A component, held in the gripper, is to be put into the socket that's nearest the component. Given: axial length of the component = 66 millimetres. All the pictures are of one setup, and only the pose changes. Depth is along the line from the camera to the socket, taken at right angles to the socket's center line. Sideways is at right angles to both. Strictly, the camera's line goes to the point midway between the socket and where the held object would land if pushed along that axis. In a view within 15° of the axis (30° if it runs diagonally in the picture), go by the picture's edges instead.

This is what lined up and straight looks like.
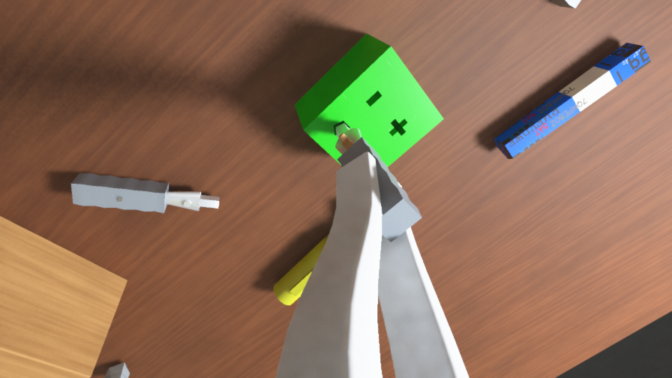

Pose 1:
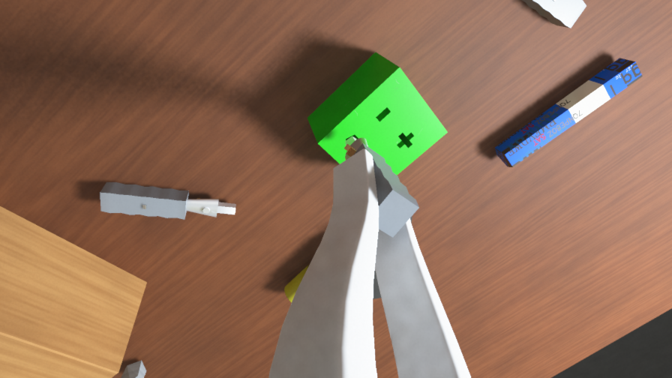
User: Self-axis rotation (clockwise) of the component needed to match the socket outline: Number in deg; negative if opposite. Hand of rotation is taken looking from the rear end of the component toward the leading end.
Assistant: 11
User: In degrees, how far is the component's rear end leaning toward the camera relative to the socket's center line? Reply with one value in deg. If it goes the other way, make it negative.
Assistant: 9
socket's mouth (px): (352, 142)
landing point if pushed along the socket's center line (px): (347, 136)

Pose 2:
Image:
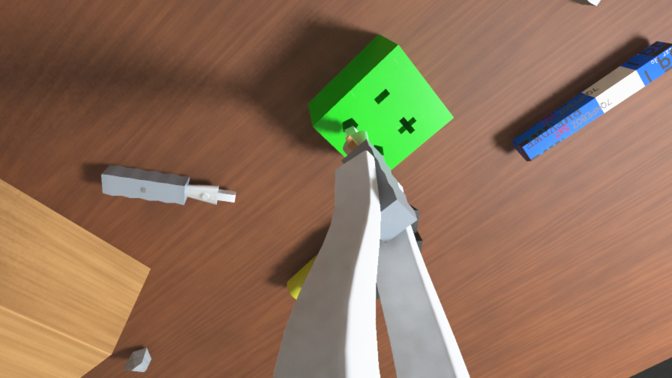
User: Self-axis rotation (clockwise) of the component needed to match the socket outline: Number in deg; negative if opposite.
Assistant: -1
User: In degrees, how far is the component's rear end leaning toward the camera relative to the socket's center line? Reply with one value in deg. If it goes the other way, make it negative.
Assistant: 0
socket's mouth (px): (349, 126)
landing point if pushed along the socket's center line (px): (349, 128)

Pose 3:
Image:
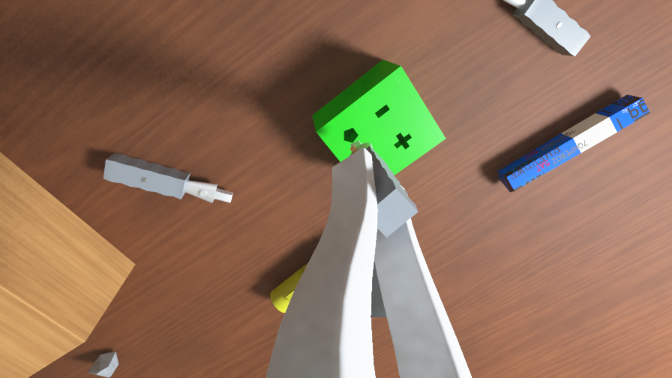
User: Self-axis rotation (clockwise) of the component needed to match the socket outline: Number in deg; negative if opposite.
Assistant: 6
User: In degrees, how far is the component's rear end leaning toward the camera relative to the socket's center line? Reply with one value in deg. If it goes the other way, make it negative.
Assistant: 3
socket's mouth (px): (350, 135)
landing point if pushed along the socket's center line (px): (351, 138)

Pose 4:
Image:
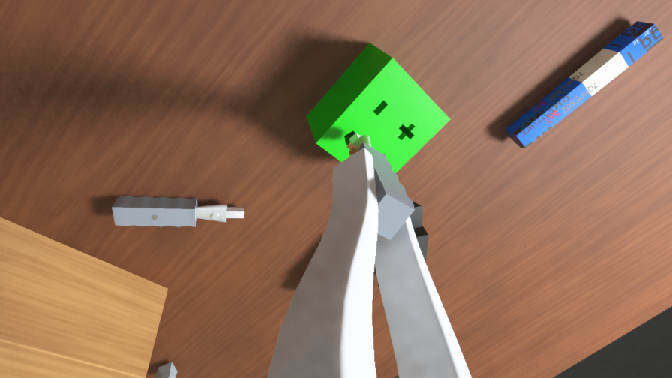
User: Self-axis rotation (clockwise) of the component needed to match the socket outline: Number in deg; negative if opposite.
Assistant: 10
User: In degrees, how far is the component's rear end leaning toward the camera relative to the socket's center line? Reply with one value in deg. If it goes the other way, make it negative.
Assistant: 9
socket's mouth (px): (351, 138)
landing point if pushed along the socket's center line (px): (353, 134)

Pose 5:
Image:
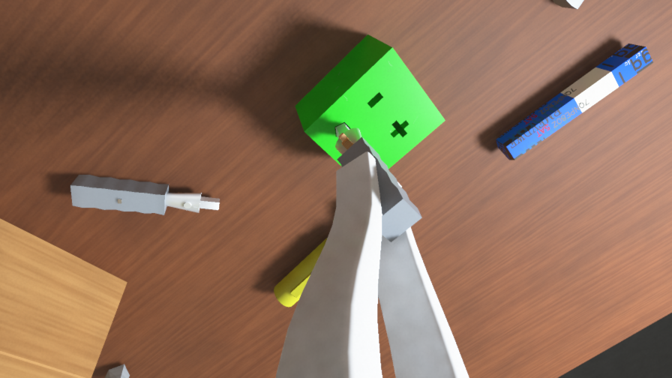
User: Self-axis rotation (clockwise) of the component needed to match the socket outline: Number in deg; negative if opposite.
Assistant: 0
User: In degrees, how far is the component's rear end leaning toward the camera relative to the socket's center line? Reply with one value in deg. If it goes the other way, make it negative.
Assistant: 0
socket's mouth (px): (342, 130)
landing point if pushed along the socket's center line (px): (342, 130)

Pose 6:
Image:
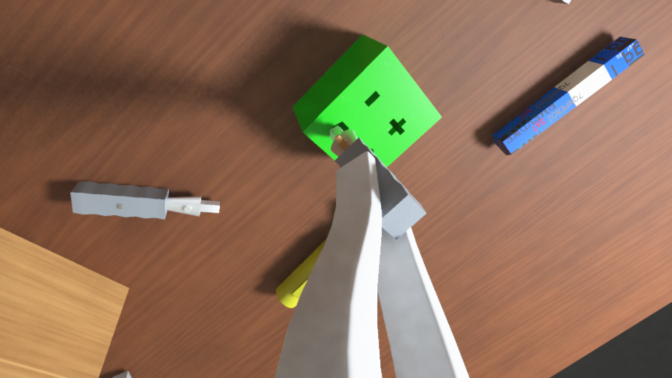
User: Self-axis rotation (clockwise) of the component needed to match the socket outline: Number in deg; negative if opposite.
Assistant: -1
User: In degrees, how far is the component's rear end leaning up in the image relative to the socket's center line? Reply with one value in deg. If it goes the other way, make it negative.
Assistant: 1
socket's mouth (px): (340, 129)
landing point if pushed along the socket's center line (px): (335, 131)

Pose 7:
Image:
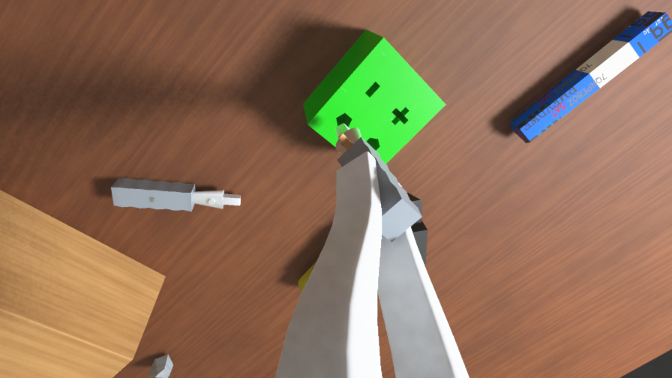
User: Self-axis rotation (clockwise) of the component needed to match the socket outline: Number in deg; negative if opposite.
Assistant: -4
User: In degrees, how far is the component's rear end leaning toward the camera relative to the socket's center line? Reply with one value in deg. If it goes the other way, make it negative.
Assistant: -4
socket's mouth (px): (343, 121)
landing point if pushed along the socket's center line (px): (338, 122)
